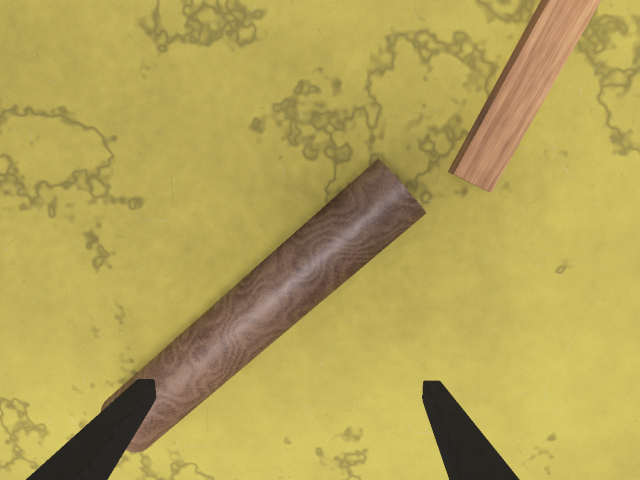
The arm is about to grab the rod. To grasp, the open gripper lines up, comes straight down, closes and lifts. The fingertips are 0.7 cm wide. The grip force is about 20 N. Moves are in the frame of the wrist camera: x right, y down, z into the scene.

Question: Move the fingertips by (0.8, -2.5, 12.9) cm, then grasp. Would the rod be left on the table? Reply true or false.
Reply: true

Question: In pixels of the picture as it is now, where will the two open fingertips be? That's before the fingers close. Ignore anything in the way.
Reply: (252, 267) and (384, 268)

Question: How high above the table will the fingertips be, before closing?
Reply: 2.7 cm
